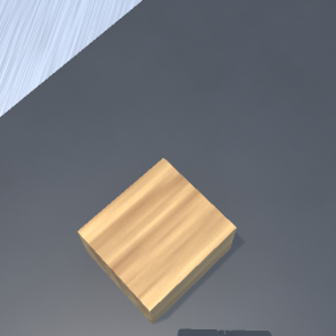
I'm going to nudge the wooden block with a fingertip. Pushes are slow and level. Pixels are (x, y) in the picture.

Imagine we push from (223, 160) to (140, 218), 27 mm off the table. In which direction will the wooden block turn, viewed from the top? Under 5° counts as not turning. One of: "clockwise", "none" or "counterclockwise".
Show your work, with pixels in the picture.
In the picture, it goes mostly left.
The center of mass is at (158, 240). Projected to the push's height, it's at (157, 235).
The push's line passes above the center of mass.
Pushing left, above the center of mass, turns it counterclockwise.
Answer: counterclockwise
